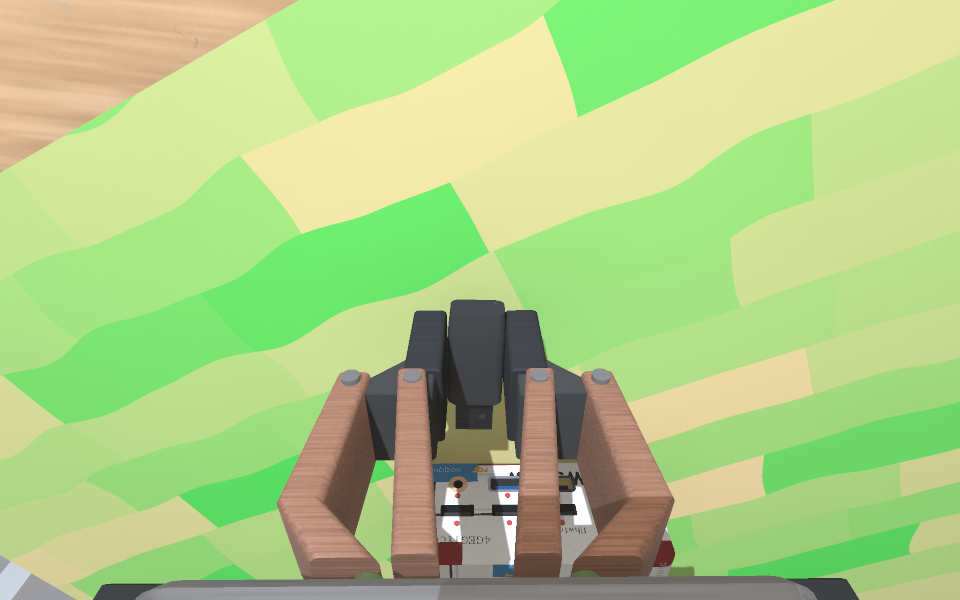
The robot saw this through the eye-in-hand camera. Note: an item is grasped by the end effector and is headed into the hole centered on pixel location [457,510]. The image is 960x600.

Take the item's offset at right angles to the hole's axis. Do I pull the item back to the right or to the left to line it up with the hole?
left
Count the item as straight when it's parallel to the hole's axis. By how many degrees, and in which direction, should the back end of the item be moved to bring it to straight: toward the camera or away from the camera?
5°, toward the camera
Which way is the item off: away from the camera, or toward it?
away
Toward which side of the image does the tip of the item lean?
Left
